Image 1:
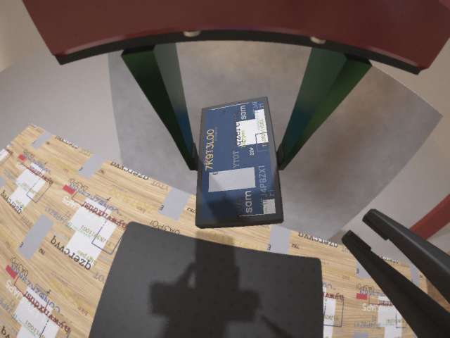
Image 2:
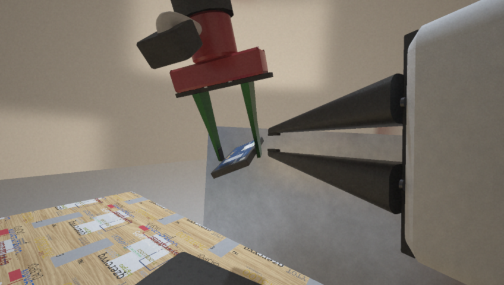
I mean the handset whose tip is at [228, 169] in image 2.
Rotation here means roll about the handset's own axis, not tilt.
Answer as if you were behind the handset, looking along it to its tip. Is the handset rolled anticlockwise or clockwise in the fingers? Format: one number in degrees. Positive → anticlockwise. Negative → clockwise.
-15.6
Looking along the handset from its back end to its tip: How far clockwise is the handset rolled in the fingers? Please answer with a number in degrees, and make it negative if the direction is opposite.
15.6
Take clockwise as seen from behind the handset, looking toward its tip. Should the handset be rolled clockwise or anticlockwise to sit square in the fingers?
anticlockwise
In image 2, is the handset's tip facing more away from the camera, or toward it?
toward
